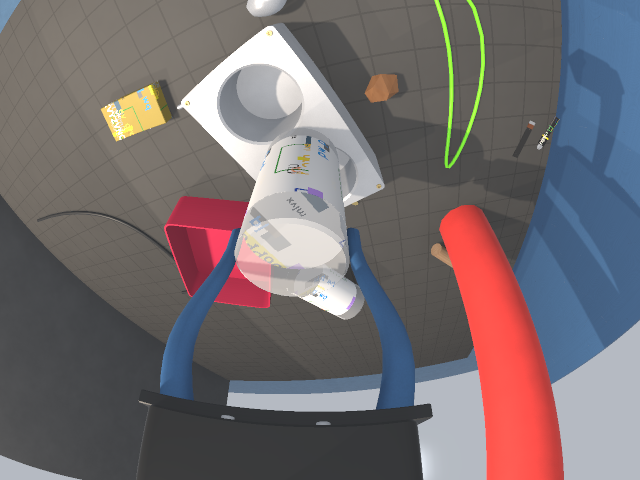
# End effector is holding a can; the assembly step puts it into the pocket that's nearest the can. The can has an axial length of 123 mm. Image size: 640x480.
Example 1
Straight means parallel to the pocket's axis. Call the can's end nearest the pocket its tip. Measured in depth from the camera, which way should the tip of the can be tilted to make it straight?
Toward the camera

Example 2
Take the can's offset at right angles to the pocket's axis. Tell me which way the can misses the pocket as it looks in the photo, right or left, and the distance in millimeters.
Left, 17 millimeters

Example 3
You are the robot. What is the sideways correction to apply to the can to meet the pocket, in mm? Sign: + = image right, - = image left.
+17 mm

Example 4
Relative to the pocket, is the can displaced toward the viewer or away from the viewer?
Toward the viewer
